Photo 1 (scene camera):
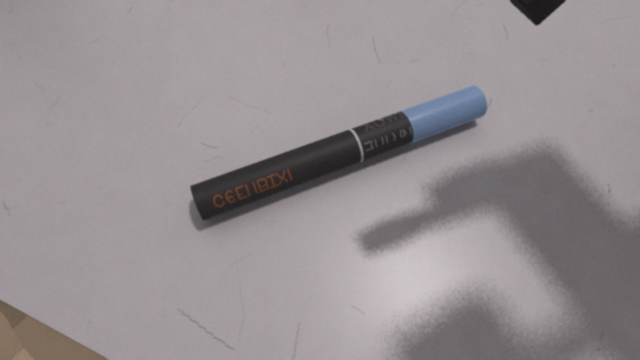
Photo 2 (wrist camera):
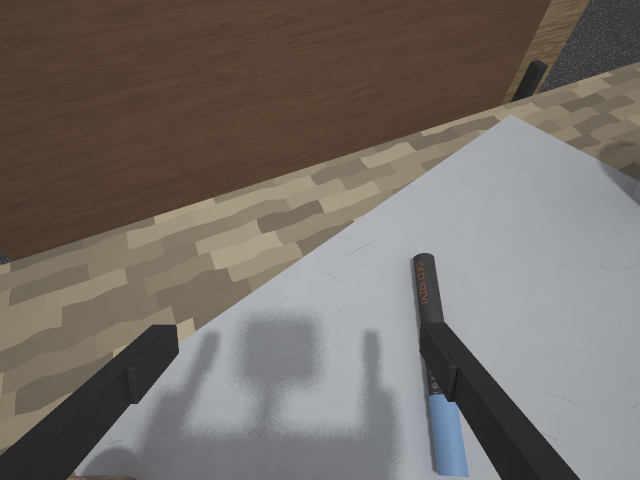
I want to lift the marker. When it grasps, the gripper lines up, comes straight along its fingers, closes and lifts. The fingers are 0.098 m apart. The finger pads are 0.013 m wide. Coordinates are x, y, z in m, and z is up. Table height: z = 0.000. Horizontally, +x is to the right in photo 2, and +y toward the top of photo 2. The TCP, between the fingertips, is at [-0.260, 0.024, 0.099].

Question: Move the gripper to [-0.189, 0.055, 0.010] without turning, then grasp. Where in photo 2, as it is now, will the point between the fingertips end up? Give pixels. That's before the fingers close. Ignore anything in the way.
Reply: [414, 335]

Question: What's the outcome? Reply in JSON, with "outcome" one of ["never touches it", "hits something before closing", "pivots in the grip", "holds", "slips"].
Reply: {"outcome": "holds"}
